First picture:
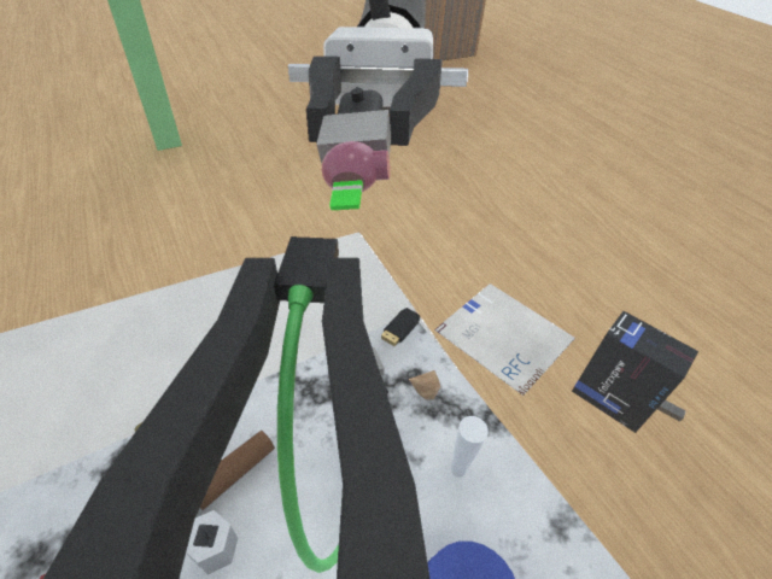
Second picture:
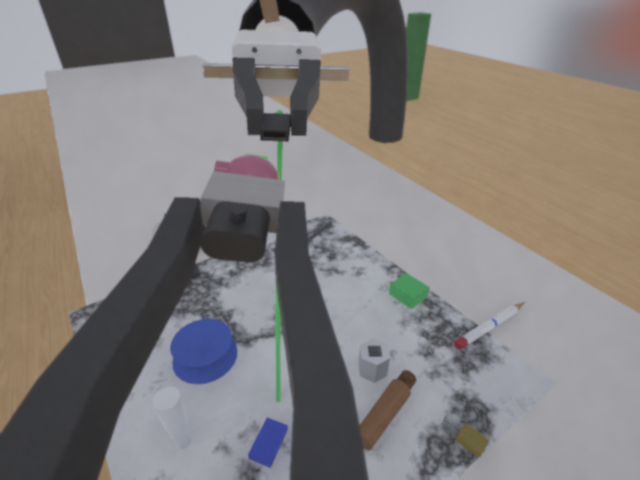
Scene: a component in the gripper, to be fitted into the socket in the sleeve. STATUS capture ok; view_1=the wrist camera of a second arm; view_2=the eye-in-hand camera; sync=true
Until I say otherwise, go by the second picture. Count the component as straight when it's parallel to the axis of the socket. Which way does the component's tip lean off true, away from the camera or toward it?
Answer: Away
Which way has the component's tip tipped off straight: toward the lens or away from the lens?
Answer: Away from the lens, by 6°.
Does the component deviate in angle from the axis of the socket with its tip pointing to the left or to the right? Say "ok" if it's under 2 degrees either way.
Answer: ok
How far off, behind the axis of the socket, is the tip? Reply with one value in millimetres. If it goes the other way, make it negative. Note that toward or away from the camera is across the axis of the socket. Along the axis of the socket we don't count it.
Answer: 2.4
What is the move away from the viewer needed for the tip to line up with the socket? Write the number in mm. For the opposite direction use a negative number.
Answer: -2.4
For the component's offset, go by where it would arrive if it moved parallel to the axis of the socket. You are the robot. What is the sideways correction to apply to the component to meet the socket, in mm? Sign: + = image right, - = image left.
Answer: +6.3 mm
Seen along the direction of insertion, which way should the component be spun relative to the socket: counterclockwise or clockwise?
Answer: It should be spun counterclockwise.
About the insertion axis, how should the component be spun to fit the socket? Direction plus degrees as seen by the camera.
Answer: CCW 7°
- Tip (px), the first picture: (344, 207)
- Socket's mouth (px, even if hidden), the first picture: (315, 245)
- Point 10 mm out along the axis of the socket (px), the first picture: (320, 227)
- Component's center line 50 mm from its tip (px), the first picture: (356, 136)
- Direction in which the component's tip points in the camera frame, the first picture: [-0.05, 0.75, -0.66]
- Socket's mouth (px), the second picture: (274, 135)
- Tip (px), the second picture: (256, 156)
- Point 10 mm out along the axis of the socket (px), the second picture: (272, 143)
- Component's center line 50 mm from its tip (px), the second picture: (244, 203)
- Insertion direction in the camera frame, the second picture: [0.00, -0.62, 0.79]
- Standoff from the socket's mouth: 24.5 mm
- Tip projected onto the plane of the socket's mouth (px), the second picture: (262, 136)
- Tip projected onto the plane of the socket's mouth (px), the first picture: (334, 247)
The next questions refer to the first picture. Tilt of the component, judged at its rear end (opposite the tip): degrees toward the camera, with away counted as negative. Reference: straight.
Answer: 5°
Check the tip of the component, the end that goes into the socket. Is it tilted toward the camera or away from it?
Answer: Away from it
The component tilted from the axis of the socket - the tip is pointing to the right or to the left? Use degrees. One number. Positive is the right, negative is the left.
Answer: 3
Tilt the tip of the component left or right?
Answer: Left
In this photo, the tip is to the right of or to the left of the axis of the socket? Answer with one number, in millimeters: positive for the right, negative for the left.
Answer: 6.7
